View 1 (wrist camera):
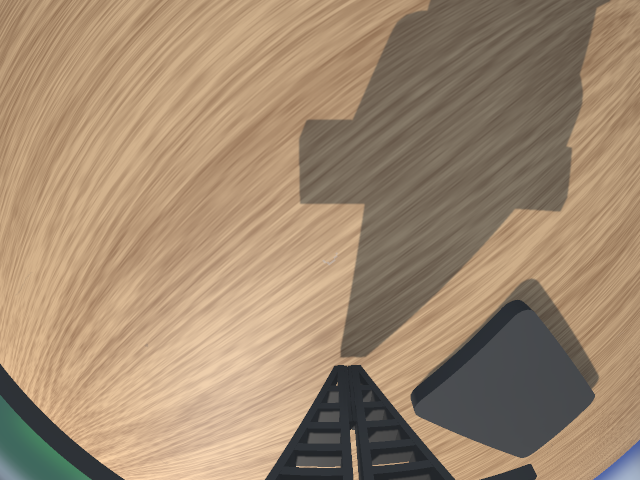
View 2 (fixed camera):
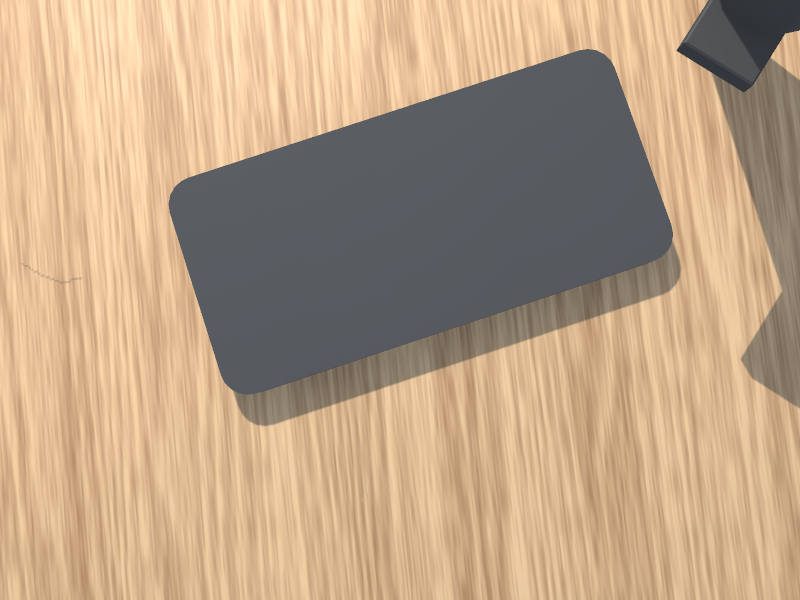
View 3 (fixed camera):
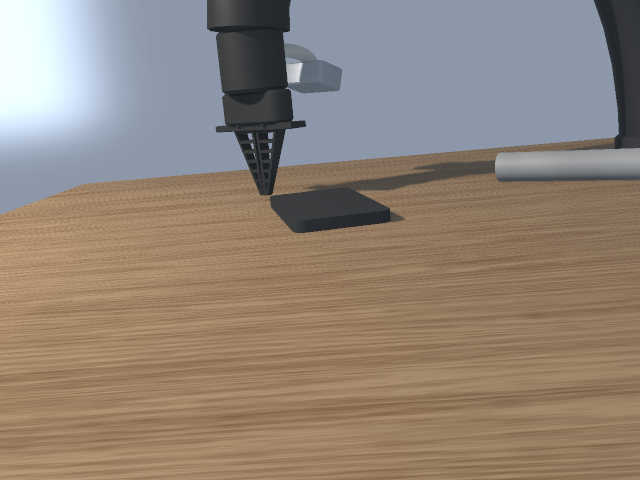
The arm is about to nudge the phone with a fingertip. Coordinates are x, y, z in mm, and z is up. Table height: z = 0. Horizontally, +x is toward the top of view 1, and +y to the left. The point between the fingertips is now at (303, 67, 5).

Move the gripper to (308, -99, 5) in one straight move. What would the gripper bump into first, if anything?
The phone
